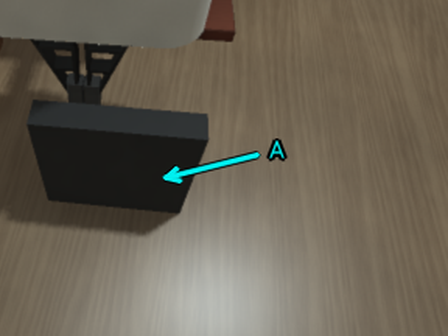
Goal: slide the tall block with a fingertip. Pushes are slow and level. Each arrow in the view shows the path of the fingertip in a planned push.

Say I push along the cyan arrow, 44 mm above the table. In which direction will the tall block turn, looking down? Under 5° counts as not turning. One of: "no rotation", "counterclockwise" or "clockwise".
clockwise
